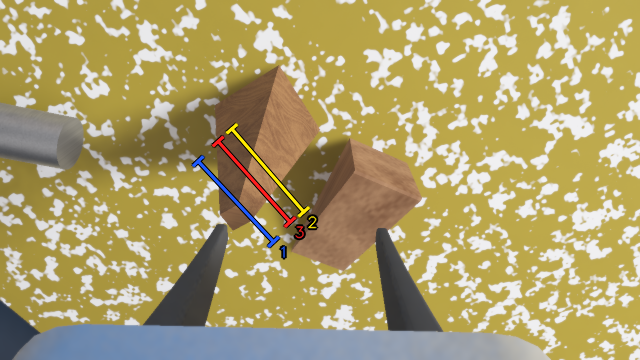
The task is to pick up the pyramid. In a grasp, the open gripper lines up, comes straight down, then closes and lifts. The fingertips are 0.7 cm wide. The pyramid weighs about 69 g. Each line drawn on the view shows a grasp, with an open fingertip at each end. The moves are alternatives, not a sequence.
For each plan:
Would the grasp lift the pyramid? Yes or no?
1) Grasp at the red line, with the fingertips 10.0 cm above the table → Yes
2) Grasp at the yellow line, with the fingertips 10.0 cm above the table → No
